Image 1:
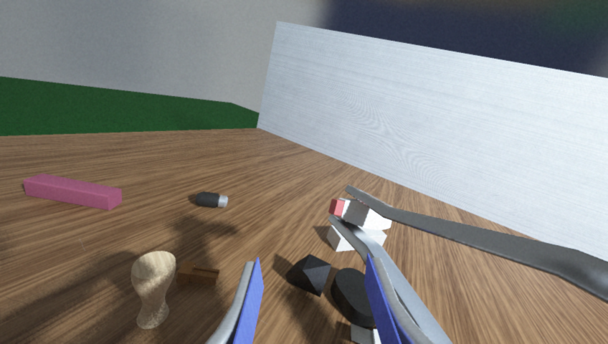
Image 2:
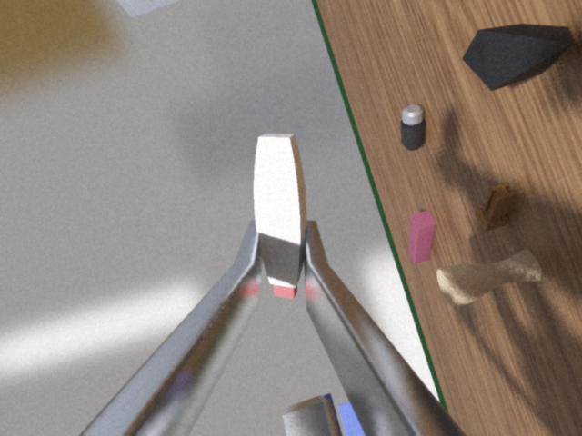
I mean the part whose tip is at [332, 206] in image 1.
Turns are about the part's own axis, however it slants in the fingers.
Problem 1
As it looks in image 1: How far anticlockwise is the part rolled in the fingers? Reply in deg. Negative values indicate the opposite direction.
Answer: 17

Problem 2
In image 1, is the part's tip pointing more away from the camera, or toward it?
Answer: toward
